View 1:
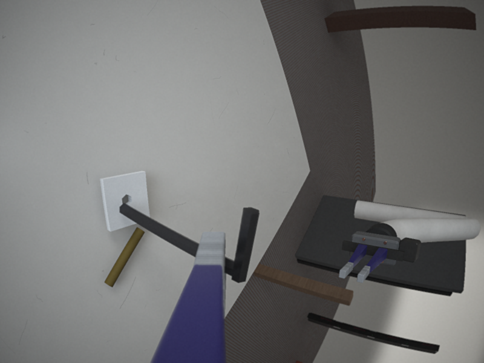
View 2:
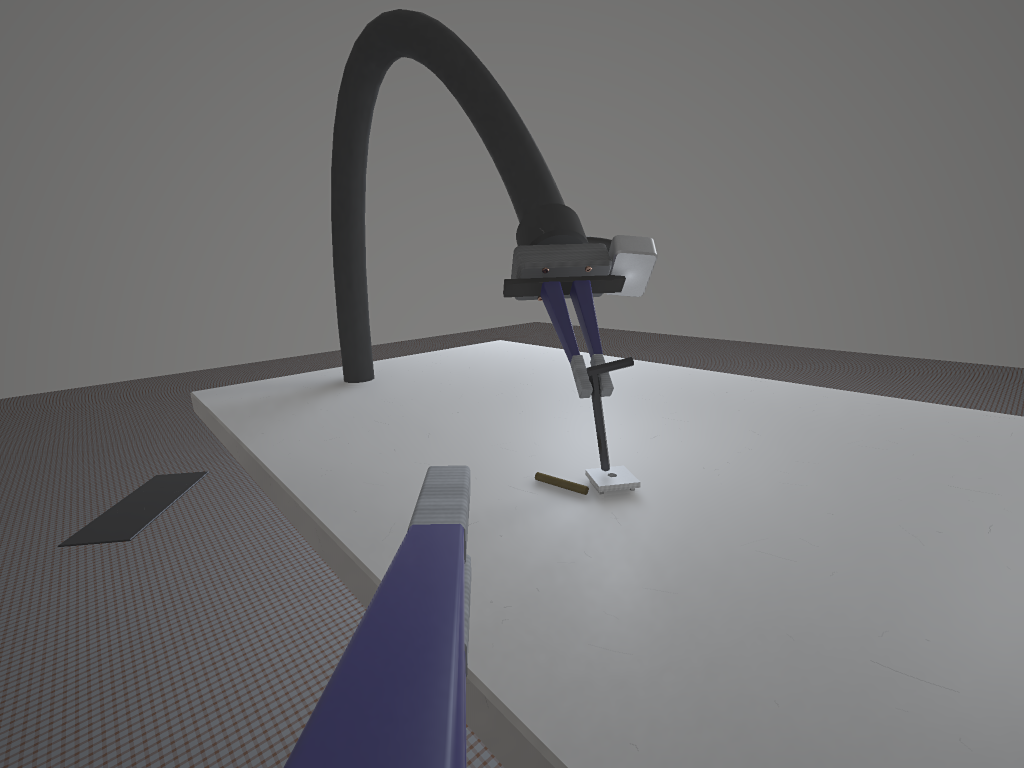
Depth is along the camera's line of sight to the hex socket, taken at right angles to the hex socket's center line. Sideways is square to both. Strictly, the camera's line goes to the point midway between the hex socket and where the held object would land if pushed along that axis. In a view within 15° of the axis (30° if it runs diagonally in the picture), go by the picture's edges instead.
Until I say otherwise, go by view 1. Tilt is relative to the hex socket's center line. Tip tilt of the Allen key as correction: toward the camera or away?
As correction, the tip should be tilted 11.0° away from the camera.
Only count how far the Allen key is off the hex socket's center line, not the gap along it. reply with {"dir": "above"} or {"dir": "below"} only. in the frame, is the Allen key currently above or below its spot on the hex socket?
{"dir": "below"}
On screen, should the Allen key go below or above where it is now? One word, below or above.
above
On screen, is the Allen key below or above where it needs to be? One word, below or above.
below
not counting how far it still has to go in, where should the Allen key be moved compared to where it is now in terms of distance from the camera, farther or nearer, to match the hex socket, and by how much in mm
farther, 2 mm
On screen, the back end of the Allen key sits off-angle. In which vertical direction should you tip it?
Up
